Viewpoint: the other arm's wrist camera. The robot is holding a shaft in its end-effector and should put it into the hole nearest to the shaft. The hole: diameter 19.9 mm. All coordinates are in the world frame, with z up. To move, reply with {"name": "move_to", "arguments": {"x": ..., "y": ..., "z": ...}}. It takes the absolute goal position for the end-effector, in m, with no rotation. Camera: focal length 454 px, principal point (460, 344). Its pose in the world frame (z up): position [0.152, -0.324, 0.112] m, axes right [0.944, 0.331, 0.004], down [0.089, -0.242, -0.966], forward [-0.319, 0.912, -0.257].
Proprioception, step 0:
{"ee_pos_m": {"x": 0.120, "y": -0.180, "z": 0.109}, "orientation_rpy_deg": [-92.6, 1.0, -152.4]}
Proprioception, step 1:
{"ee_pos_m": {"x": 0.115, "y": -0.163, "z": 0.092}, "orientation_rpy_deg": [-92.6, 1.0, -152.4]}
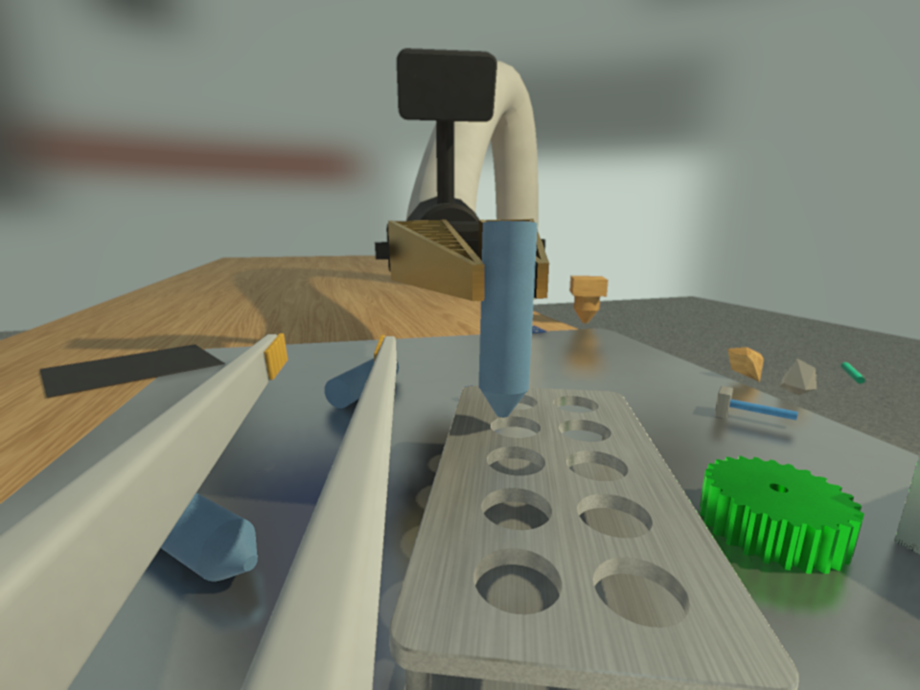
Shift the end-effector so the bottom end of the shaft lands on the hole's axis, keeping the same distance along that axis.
{"name": "move_to", "arguments": {"x": 0.120, "y": -0.160, "z": 0.092}}

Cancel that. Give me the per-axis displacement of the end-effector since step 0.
{"x": -0.005, "y": 0.017, "z": -0.017}
